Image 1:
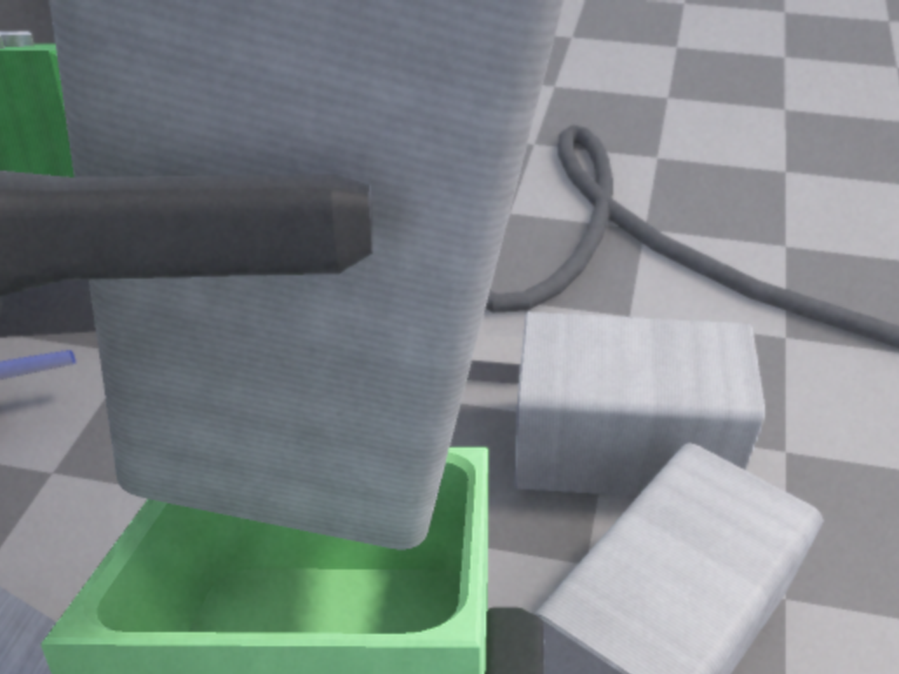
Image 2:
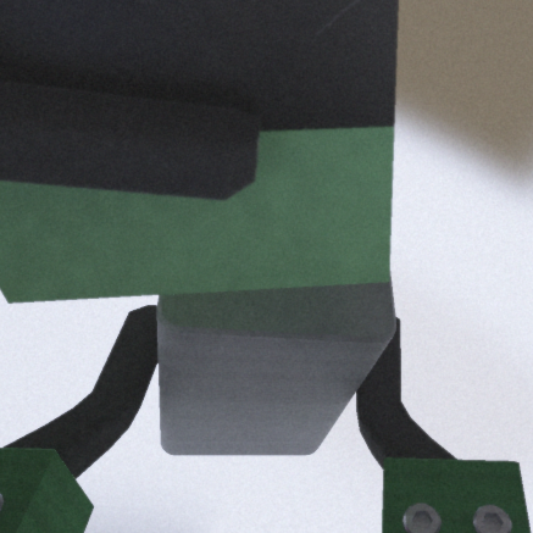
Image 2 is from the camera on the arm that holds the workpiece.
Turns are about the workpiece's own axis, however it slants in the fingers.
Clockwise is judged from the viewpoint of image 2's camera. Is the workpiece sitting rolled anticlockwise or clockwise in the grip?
anticlockwise

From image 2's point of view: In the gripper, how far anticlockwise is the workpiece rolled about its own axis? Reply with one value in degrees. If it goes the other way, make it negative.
6

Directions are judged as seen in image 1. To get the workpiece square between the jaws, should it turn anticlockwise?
yes

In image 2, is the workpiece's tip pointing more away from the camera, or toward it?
toward
